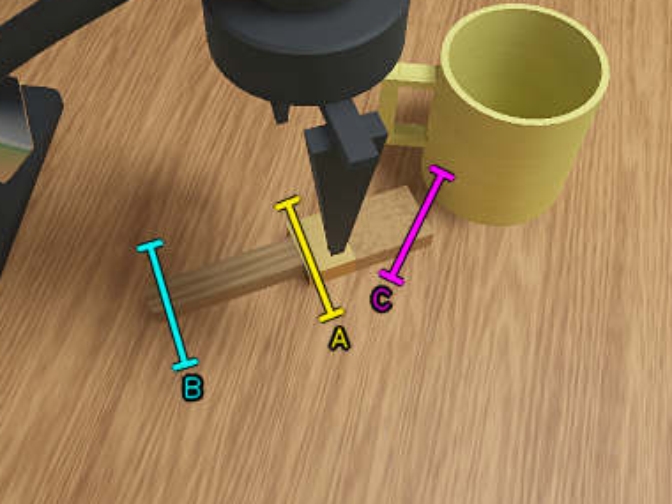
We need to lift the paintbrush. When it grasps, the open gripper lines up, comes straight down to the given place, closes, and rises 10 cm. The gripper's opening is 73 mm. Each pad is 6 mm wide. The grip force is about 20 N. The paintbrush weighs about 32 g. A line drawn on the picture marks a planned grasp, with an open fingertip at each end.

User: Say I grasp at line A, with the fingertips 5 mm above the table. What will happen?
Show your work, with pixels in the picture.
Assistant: Open fingertips: [287, 203] and [331, 315]
Way in: clear.
The fingers overlap it by 8 mm from their tips.
Width at the pads: 33 mm
Once gripped, the pads press on it head-on.
Weight: about 32 g
Center of mass: [303, 253], 2 mm horizontally from the middle of where it's gripped
The pads can hold that.
Answer: It's held firmly, and lifts cleanly.
